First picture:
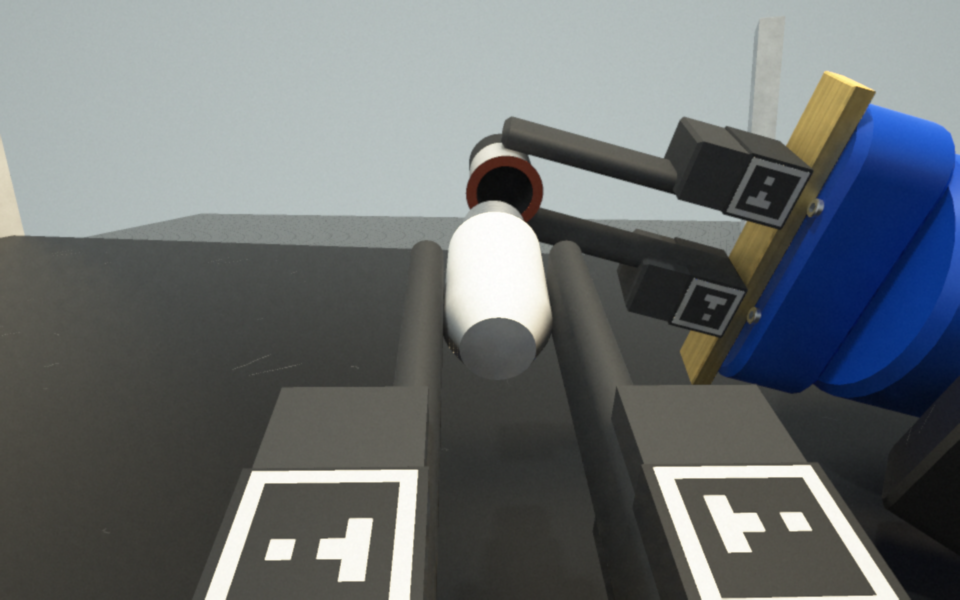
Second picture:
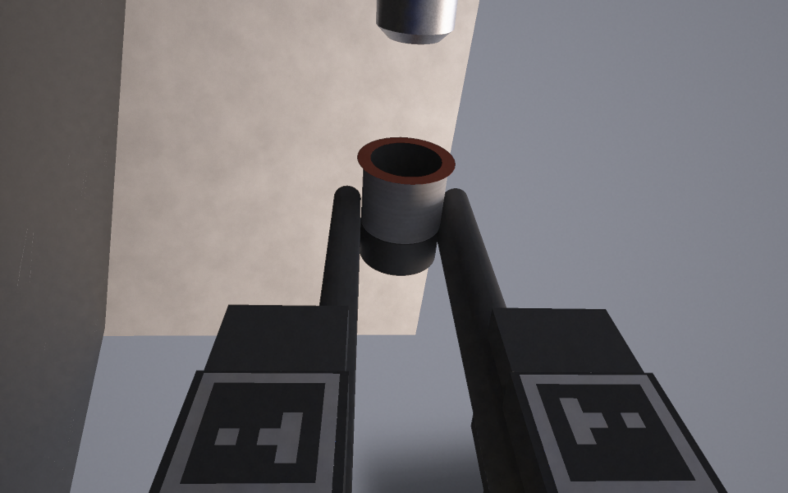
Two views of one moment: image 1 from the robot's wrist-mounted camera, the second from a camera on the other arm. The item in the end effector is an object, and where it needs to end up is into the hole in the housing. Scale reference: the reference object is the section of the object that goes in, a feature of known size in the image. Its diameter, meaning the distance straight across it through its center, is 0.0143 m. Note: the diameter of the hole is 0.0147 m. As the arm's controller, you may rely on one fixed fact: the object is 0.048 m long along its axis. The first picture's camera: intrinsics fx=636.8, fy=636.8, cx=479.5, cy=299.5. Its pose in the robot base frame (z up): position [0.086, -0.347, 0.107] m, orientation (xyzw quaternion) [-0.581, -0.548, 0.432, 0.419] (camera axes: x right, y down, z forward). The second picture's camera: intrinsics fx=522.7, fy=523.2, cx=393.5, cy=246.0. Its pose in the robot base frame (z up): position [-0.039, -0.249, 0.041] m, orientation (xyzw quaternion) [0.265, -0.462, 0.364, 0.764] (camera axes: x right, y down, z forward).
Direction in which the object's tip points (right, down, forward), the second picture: [-0.06, 0.81, 0.58]
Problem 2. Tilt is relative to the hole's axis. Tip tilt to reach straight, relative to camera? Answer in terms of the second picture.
2° away from the camera.
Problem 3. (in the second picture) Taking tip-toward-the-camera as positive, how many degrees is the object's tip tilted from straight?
2 degrees
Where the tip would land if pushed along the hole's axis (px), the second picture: (403, 149)
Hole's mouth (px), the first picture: (504, 193)
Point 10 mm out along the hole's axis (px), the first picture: (507, 208)
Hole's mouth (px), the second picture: (406, 159)
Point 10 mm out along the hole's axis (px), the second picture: (410, 112)
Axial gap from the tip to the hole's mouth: 22.7 mm
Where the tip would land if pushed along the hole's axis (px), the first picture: (488, 190)
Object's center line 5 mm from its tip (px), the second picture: (416, 7)
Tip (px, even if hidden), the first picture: (493, 227)
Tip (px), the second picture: (414, 37)
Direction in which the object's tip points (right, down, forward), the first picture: [0.00, -0.51, 0.86]
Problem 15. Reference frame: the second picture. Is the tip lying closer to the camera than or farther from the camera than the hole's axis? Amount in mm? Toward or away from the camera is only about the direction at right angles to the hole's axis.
4.2 mm farther
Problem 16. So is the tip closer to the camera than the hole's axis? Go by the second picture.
No
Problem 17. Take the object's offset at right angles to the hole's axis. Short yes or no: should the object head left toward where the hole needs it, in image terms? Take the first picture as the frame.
No
